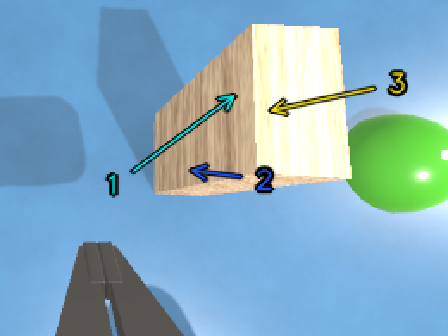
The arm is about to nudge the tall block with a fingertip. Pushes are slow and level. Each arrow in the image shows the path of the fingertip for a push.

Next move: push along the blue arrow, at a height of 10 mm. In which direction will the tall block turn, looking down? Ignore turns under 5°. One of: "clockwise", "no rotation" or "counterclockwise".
clockwise
